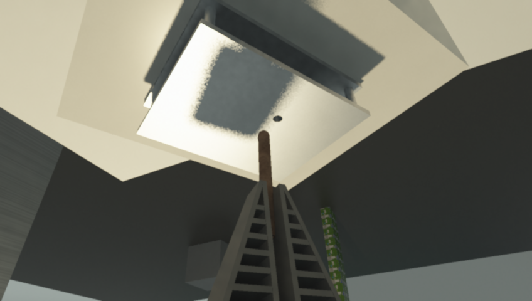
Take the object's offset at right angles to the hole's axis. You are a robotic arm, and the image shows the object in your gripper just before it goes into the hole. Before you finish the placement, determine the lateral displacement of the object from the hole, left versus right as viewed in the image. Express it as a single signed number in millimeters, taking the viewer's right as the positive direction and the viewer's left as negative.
-6.8 mm

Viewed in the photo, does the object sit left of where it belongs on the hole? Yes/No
Yes

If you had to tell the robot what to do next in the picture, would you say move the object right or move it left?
I'd say move it right.

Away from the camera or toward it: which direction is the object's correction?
Away from the camera.

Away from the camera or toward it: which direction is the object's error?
Toward the camera.
